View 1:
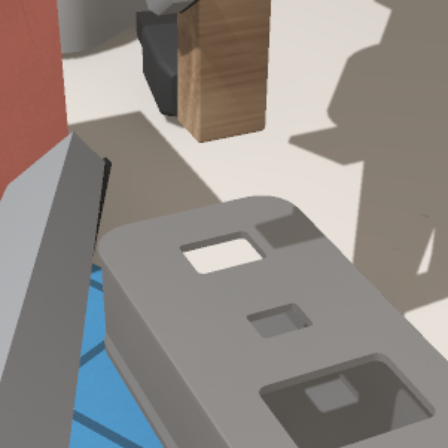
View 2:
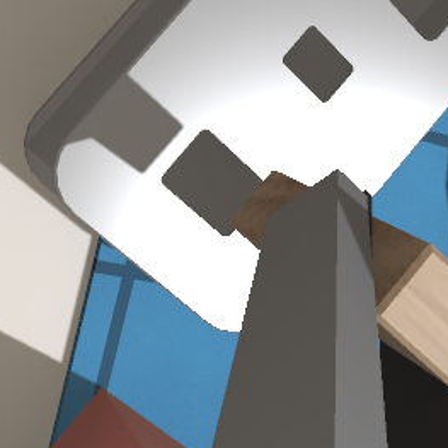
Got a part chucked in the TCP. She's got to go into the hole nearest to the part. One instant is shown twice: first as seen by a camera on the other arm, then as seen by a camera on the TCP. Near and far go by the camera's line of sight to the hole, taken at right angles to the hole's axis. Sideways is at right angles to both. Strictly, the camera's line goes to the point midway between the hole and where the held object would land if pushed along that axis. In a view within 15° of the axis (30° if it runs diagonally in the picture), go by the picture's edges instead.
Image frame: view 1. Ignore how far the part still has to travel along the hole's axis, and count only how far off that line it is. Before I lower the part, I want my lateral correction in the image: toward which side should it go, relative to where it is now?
The right.
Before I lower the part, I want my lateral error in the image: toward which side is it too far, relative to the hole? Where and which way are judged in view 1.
The left.
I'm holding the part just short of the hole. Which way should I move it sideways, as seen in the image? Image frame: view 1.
Right.
